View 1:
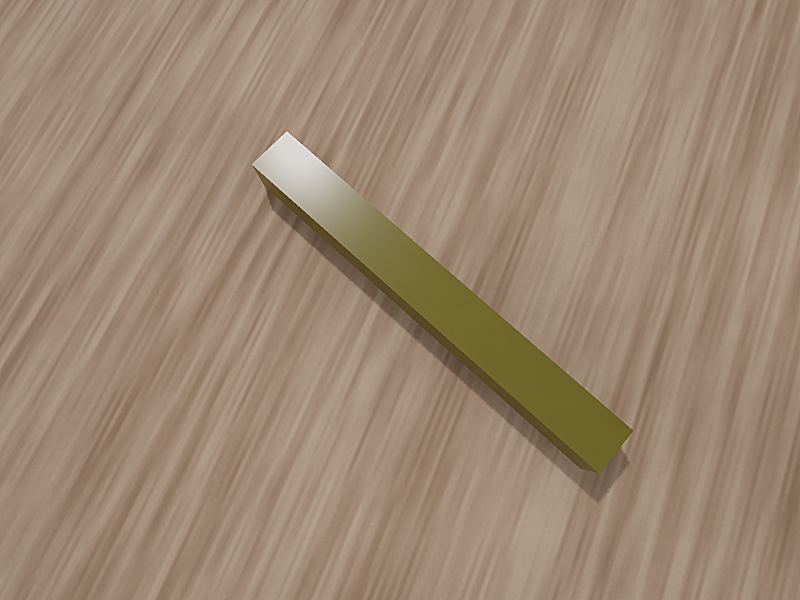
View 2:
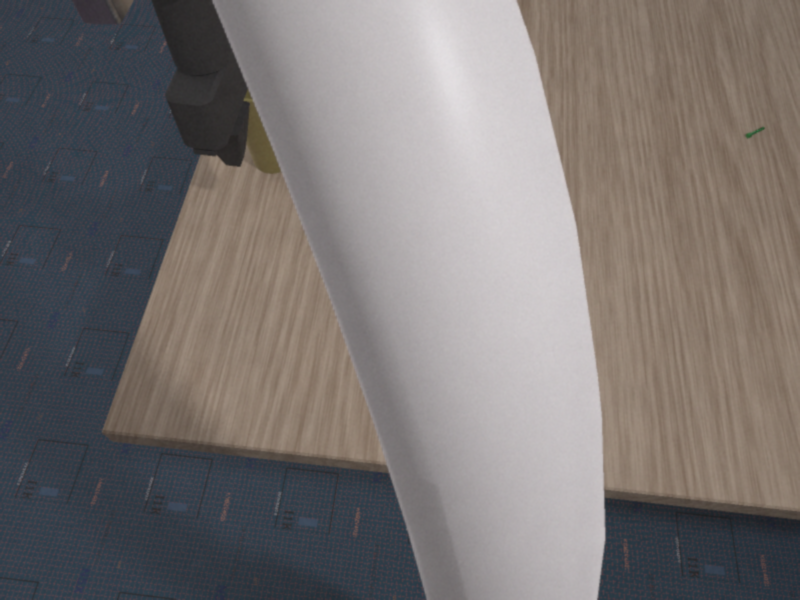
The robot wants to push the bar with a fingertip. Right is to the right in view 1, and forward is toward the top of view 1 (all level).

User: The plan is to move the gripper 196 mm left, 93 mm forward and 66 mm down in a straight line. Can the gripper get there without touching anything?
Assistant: Yes.
